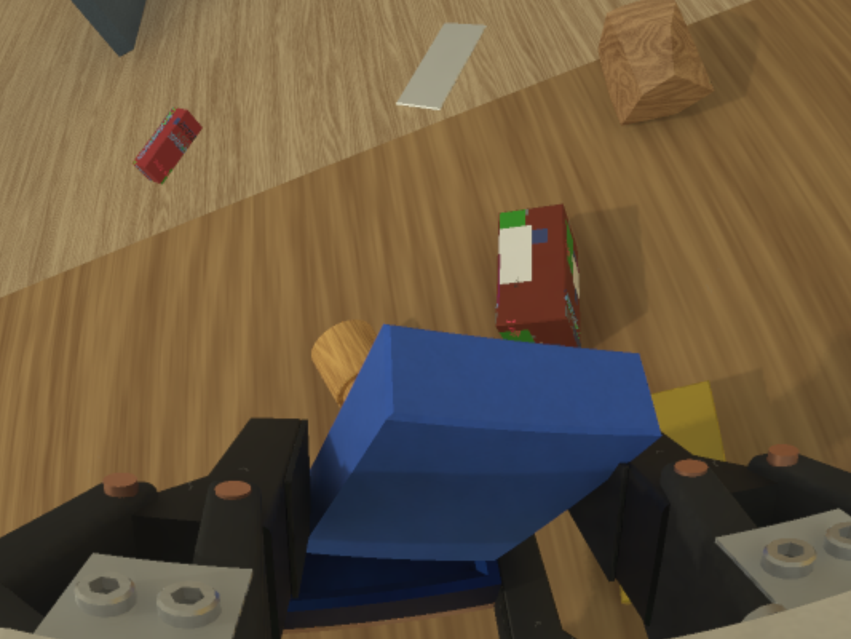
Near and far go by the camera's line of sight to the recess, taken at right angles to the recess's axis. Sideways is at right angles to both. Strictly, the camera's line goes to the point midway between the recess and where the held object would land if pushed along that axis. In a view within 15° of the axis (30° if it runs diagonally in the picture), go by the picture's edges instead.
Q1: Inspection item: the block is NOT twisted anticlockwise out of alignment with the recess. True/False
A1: True
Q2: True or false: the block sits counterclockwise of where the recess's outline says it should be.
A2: False.
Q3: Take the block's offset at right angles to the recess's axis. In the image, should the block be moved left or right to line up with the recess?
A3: Left
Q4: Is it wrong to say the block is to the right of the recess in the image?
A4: No
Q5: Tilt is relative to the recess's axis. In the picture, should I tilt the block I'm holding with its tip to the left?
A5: No
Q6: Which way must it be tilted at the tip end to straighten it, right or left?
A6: right
